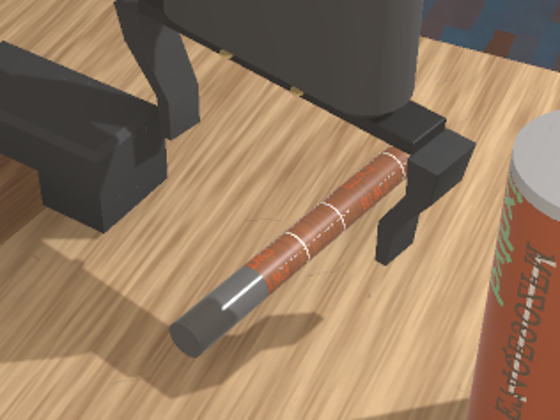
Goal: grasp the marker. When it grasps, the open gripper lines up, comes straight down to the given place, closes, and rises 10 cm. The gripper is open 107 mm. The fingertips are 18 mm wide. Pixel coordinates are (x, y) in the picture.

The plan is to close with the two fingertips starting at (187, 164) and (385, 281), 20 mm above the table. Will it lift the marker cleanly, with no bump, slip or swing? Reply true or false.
false
